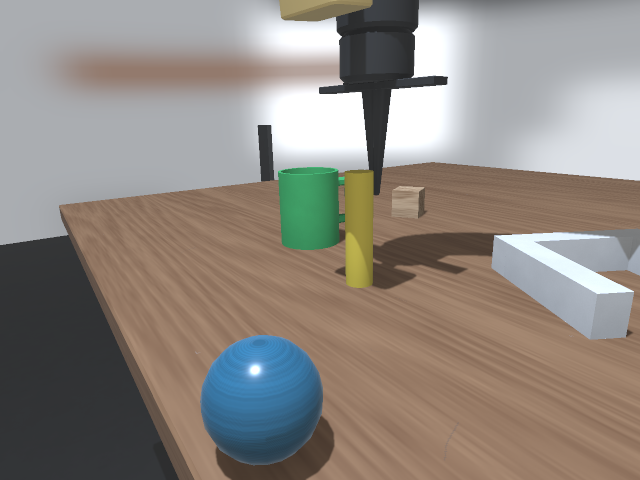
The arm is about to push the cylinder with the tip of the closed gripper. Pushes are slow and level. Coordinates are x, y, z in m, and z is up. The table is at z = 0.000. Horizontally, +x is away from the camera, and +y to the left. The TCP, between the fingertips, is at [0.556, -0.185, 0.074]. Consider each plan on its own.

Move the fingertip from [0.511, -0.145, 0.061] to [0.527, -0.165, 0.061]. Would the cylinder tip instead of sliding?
Yes.

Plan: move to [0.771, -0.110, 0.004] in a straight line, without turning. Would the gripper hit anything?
Yes.
